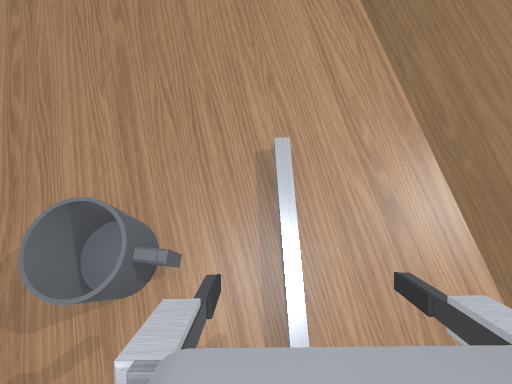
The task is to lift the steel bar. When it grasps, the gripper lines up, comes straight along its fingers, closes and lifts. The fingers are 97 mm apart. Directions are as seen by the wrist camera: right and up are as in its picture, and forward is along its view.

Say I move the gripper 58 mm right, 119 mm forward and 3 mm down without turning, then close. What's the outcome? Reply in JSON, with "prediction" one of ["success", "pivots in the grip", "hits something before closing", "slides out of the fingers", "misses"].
{"prediction": "hits something before closing"}

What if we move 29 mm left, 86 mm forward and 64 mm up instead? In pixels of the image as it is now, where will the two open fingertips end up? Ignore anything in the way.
(199, 176) and (312, 174)

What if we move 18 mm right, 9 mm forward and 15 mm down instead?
(253, 302) and (416, 300)
